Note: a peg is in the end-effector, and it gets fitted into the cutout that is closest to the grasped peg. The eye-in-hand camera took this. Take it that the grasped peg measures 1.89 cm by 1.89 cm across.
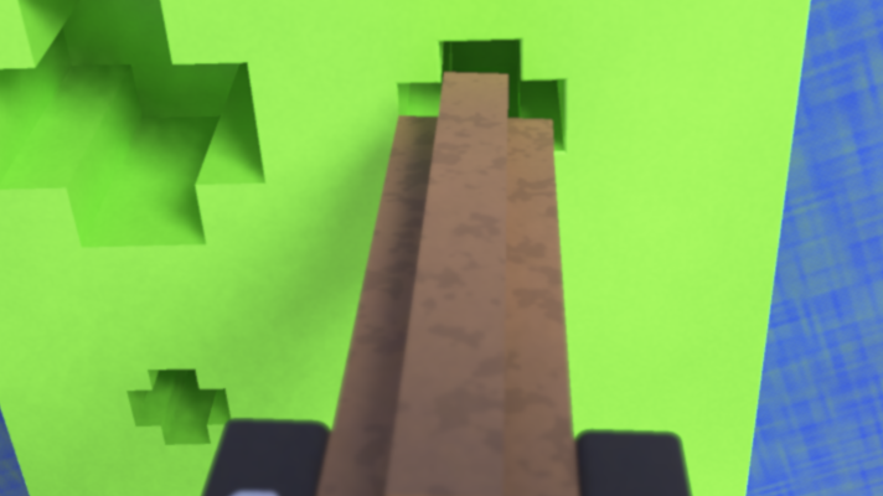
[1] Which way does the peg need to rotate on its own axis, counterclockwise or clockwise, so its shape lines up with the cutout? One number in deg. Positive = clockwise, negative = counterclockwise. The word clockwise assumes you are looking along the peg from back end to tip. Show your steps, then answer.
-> Across its tip, its midline runs from (404, 142) to (544, 146)
Matched to the cutout, that would run from (404, 145) to (545, 143)
So it's rolled about 3° clockwise
Answer: -3
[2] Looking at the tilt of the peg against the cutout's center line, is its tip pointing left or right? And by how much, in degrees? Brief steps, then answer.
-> Tip at (474, 144)
50 mm back along its center line: (460, 357)
If it were straight, that would be at (470, 400)
The difference has a component of 11.0 px left
At about 10.87 px/mm, that's 11.0 / 10.87 = 1.0 mm
Its back end leans asin(1.0 / 50) = 1° that way, so its tip points right
Answer: right, 1 degree
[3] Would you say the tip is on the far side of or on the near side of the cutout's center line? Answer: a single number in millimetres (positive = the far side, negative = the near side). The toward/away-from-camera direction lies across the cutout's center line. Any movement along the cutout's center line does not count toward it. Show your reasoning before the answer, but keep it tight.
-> Tip at (474, 144), cutout at (482, 118)
Gap along the axis ≈ 7.9 mm
Pushed straight in, it lands at (475, 115)
Its miss has a component of 3.7 px to the near side
Scale that way ≈ 6.96 px/mm
Offset = 3.7 / 6.96 = 0.5 mm
Answer: -0.5
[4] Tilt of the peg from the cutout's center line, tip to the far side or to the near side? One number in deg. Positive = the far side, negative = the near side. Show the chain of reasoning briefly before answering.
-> If it were straight, the peg would be seen about 28° from end-on
It's seen about 23° from end-on
Its back end leans 28 - 23 = 5° to the near side, so its tip points to the far side
Answer: 5
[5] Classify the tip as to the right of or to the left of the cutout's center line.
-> left
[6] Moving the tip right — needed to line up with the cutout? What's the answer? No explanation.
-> yes
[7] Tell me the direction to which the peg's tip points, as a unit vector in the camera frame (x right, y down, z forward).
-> [0.02, -0.51, 0.86]
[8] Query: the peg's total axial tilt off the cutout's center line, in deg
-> 6 degrees
